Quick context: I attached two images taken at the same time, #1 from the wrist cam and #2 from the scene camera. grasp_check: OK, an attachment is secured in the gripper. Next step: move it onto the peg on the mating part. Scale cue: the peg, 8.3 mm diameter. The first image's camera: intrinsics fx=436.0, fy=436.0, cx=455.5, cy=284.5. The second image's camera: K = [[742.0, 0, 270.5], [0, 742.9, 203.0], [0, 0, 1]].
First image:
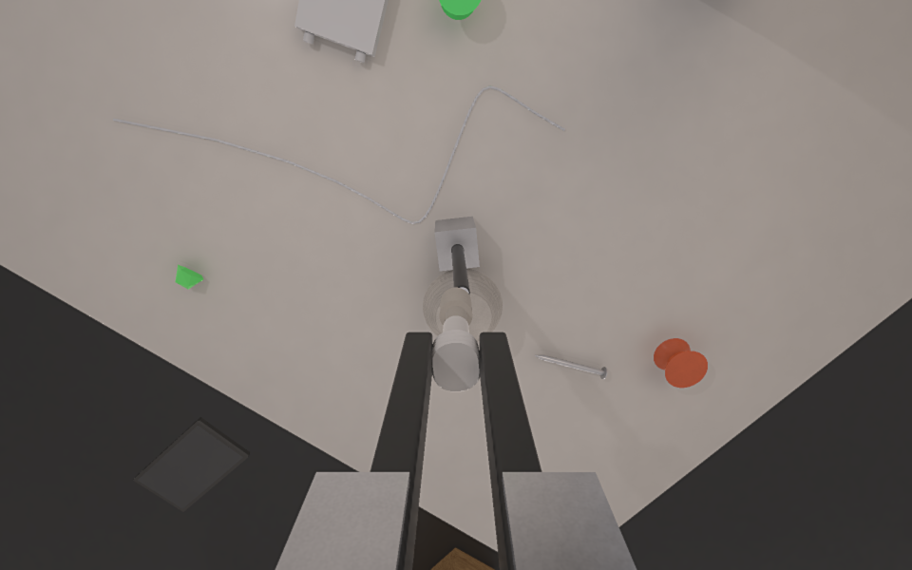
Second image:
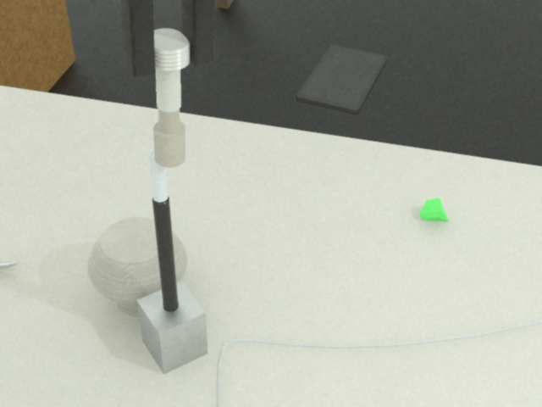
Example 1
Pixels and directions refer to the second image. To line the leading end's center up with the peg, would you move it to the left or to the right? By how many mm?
Left, 7.2 mm

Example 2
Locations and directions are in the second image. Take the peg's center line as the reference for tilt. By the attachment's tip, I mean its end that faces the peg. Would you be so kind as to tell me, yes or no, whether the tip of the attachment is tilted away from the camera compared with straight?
Yes

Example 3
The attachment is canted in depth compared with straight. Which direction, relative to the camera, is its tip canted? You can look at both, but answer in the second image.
Away from the camera

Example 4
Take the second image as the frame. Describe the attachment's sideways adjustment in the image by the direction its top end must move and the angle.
Left, 3°

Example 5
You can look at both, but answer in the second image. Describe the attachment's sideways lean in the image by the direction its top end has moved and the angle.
Right, 3°

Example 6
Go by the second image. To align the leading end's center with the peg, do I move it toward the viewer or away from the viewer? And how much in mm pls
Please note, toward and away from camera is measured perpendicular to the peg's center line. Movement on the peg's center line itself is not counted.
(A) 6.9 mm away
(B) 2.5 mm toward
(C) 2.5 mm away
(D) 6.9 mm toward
A

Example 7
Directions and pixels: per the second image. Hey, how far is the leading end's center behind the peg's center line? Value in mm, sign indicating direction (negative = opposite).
-6.9

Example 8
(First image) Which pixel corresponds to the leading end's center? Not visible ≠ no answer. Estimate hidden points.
[455, 301]

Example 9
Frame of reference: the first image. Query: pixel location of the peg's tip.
[464, 315]

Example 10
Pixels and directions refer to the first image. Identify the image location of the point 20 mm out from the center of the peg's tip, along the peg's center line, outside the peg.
[466, 332]

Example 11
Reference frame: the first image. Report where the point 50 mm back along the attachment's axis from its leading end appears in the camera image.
[455, 341]

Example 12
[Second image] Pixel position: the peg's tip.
[156, 152]

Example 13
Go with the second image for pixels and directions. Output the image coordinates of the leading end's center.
[170, 158]

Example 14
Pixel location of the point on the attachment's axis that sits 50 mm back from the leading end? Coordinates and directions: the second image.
[168, 80]

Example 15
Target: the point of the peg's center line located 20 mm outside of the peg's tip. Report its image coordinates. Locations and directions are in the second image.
[153, 122]

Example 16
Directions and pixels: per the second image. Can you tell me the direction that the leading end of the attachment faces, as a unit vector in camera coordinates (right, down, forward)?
[-0.07, 0.74, 0.67]

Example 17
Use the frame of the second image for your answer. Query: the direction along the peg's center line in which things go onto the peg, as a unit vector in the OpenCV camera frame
[-0.02, 0.76, 0.65]

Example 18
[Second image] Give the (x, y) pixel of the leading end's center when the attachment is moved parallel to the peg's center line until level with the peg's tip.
[170, 159]

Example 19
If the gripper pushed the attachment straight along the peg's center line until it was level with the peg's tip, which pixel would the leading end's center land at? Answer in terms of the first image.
[455, 301]
